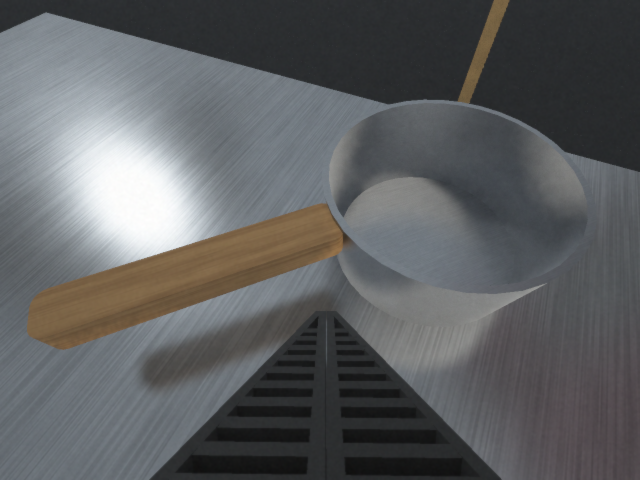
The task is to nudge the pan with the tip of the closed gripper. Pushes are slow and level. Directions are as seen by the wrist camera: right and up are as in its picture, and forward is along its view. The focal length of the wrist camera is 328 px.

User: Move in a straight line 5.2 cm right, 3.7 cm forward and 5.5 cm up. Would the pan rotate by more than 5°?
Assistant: No.

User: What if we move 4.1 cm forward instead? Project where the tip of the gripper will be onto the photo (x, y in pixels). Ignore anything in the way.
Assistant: (324, 305)

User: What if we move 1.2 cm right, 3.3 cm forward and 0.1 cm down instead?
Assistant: (348, 311)

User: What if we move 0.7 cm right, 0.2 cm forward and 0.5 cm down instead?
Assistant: (343, 335)

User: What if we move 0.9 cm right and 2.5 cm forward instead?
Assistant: (342, 312)
